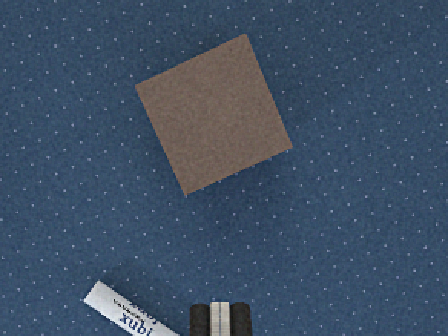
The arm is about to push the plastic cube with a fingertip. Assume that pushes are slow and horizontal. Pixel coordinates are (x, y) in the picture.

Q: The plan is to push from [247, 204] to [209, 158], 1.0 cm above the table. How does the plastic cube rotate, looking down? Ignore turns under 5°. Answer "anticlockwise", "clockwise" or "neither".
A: clockwise
